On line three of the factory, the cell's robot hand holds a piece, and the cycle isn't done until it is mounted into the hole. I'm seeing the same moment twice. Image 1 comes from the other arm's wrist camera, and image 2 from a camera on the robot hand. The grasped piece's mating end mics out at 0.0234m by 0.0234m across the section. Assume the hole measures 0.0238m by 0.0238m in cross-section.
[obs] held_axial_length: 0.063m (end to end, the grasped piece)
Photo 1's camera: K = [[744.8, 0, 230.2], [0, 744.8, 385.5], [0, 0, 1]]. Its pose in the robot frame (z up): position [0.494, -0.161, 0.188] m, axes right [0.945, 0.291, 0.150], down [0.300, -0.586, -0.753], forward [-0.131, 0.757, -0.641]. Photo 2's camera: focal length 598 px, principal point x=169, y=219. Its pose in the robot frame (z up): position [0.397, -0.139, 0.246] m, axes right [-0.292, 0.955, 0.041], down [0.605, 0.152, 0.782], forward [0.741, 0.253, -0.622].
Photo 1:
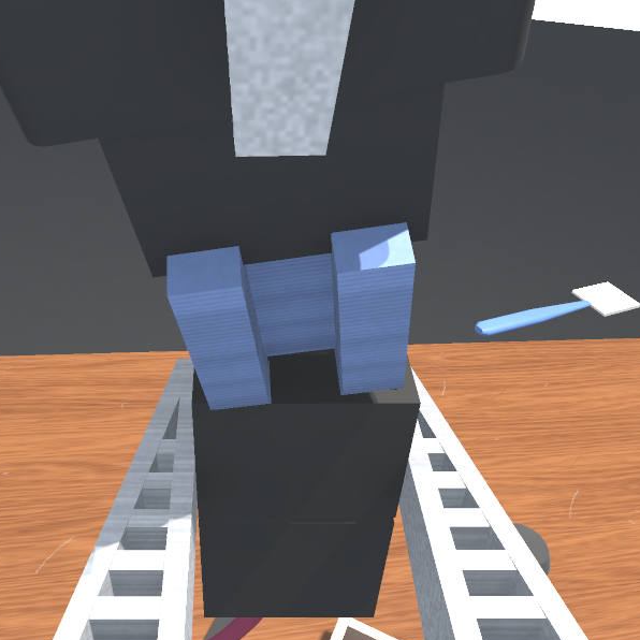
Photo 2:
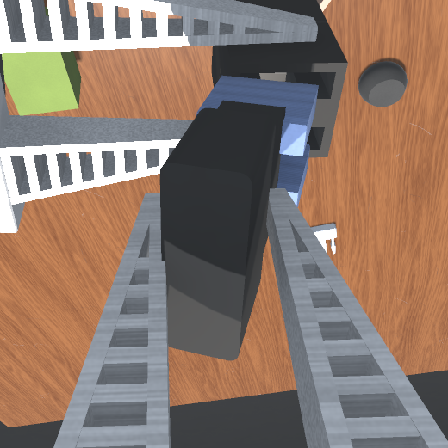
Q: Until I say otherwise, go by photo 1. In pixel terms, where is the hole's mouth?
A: x=298, y=333
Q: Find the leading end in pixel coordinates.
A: x=297, y=324
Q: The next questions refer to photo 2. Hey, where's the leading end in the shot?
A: x=266, y=122
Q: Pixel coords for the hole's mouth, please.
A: x=282, y=113
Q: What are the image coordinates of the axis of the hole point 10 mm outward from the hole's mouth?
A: x=288, y=135
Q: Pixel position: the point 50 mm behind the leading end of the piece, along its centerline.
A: x=220, y=229
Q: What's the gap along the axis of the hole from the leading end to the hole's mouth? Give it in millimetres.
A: 5.4 mm
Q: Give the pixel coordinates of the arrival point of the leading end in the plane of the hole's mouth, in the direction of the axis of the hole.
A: x=263, y=111
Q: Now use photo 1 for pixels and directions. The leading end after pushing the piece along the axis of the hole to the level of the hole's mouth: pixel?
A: x=295, y=356
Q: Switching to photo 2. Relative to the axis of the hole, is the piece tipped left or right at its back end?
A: left
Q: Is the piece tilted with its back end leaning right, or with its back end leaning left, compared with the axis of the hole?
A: left
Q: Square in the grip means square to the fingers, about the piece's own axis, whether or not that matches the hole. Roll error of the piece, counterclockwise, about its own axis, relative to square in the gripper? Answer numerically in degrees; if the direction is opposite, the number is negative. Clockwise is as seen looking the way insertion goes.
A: -1.5
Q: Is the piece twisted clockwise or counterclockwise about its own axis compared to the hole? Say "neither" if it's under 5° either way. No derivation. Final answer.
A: neither
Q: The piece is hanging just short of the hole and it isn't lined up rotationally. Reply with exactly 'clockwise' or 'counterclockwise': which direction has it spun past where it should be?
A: counterclockwise
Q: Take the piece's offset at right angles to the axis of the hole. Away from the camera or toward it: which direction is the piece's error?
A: Toward the camera.
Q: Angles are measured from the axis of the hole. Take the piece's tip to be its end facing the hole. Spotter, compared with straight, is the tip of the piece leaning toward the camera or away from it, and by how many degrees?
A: Away from the camera, 14.4°
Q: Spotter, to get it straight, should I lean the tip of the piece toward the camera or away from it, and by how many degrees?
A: Toward the camera, 14.4°
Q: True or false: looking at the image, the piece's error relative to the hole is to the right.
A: False
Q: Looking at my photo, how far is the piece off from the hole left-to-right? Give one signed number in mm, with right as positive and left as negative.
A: -4.5 mm
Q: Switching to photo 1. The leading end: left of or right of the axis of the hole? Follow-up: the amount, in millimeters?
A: left, 0.2 mm
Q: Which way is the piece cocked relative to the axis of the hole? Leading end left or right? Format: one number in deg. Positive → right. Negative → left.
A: 6.4
